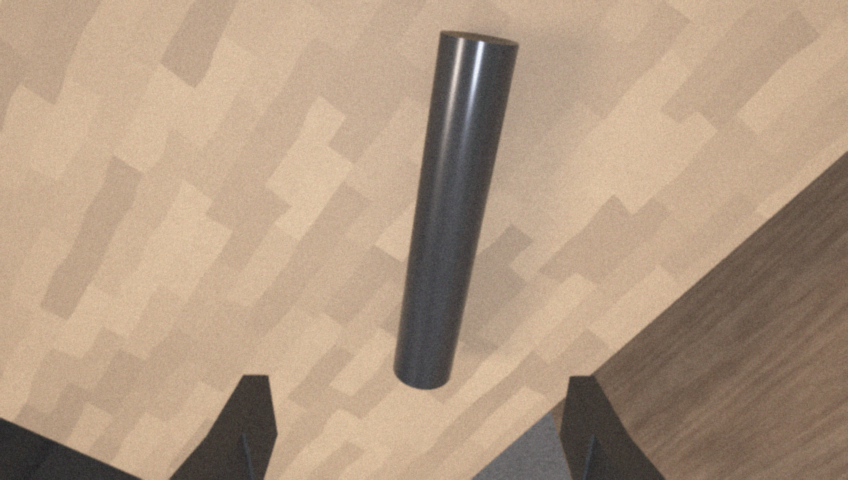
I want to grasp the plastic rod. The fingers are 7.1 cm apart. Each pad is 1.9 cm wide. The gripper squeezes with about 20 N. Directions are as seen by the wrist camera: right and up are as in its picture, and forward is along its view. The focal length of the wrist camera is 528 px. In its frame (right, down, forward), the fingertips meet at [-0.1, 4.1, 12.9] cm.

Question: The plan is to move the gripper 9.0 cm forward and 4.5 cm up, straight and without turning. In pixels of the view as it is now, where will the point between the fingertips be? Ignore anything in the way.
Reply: [420, 228]

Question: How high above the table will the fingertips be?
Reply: 8.0 cm

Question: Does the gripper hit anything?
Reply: No

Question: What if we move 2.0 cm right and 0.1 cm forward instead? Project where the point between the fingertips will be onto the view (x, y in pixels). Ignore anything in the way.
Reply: [500, 404]

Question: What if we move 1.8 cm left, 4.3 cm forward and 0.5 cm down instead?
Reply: [365, 378]

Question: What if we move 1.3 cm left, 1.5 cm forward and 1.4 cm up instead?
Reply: [372, 338]

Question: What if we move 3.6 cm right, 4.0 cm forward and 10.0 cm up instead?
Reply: [532, 54]

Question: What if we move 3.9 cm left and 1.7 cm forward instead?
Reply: [278, 388]

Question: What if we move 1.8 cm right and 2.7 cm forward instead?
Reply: [480, 376]

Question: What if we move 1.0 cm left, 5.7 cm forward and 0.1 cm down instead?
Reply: [391, 357]
